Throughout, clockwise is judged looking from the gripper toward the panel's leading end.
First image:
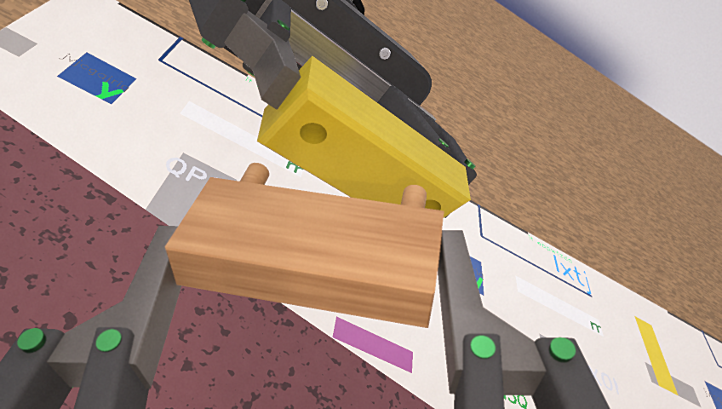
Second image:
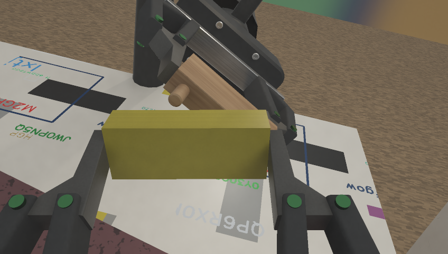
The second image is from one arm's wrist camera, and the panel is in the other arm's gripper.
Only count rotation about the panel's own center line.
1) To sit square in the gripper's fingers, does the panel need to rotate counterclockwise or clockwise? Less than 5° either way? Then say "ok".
ok
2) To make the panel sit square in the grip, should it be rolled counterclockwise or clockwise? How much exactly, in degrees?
Counterclockwise, 2°
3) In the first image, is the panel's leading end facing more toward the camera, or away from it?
Away
